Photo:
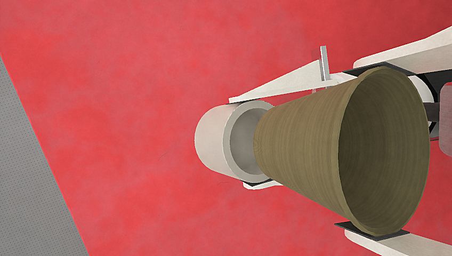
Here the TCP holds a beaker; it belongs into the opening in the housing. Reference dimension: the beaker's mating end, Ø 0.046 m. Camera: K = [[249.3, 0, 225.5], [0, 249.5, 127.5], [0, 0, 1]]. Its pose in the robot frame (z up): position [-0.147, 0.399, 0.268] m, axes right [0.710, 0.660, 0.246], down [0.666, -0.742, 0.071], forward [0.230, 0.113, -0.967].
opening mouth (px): (258, 141)
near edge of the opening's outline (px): (229, 139)
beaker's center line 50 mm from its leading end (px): (363, 148)
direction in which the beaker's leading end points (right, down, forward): [-0.49, 0.00, 0.87]
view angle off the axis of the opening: 37°
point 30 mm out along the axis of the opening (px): (288, 143)
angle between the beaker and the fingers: 0°
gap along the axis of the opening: 29.8 mm
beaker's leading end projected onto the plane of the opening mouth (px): (254, 140)
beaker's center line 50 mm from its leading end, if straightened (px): (363, 148)
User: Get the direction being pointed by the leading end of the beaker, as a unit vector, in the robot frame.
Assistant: [-0.15, -0.23, -0.96]
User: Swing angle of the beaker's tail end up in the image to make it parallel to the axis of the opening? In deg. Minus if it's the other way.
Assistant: 0
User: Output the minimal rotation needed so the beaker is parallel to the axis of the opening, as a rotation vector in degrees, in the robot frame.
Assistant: [0, 0, 0]
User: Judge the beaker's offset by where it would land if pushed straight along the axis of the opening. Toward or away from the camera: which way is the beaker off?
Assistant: Toward the camera
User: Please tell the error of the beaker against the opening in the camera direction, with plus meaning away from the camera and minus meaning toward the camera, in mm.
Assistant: -3.3 mm
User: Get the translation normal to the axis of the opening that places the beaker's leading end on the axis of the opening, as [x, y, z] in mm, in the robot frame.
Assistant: [2.7, 1.7, -0.8]
